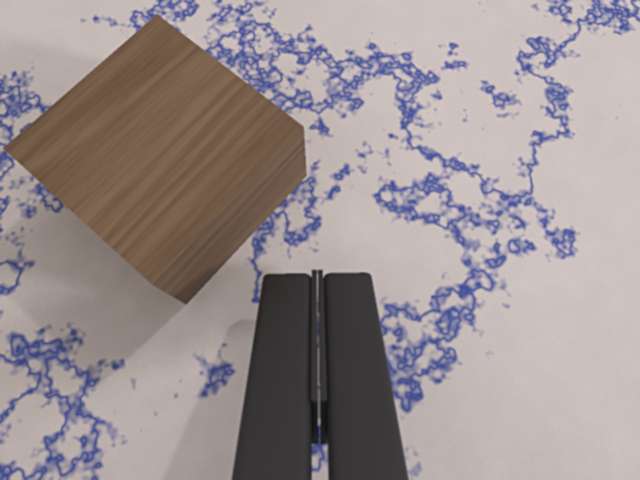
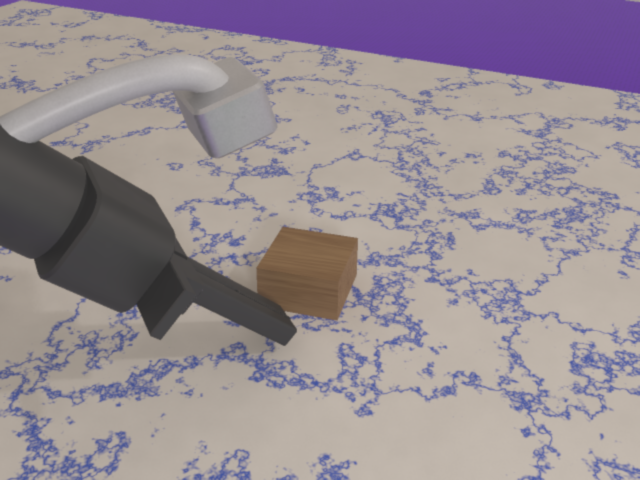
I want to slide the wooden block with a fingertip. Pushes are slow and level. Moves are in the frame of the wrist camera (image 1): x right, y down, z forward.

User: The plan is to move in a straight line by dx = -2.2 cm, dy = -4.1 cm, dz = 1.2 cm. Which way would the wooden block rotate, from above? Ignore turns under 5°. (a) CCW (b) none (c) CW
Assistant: a

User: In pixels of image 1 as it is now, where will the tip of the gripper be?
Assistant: (232, 125)

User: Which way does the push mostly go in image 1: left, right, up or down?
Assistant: up

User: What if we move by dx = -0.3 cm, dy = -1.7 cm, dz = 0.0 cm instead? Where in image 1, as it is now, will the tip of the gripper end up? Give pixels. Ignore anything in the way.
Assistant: (302, 213)

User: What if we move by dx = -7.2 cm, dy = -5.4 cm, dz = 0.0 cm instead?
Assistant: (6, 56)
